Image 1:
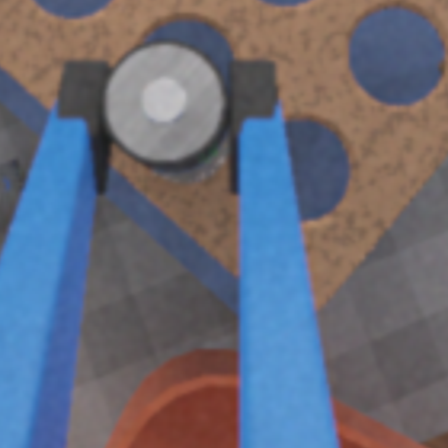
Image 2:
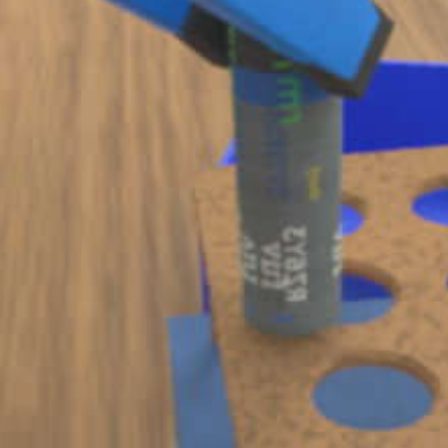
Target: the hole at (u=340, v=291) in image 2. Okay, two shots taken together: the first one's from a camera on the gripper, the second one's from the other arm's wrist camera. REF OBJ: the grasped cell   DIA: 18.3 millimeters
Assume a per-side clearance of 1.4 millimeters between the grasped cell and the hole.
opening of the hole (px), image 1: (186, 68)
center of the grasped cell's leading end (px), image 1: (185, 138)
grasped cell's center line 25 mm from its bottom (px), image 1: (179, 127)
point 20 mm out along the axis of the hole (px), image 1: (188, 57)
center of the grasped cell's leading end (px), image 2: (291, 312)
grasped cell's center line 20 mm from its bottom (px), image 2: (289, 213)
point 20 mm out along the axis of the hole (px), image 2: (343, 198)
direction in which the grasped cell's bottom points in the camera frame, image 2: [0.08, 0.82, 0.56]
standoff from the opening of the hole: 2.3 mm
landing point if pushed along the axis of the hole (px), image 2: (291, 323)
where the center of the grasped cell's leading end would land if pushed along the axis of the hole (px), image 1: (185, 138)
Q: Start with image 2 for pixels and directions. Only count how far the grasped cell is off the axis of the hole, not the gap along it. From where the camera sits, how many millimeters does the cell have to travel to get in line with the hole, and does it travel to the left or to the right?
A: 9.1 mm, to the right
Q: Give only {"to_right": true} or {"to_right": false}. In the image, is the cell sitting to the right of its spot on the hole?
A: {"to_right": false}
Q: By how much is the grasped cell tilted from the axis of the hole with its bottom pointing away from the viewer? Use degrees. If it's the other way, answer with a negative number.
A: -4
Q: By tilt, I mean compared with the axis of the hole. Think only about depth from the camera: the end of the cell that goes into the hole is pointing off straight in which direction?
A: Toward the camera
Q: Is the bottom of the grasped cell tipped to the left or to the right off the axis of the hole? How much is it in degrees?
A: 2 degrees right
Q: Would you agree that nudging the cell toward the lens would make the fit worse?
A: Yes
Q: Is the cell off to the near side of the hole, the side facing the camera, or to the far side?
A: near
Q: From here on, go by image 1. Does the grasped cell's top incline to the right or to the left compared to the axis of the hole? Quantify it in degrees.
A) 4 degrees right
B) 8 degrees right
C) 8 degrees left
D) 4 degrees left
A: D
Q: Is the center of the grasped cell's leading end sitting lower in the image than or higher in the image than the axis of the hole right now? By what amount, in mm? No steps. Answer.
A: 14.4 mm lower
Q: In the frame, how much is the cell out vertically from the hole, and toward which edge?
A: 14.4 mm, toward the bottom edge
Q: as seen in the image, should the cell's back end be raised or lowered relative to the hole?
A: it should be lowered.
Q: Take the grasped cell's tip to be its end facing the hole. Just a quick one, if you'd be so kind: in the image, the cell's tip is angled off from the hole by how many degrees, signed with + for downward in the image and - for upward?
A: +2°
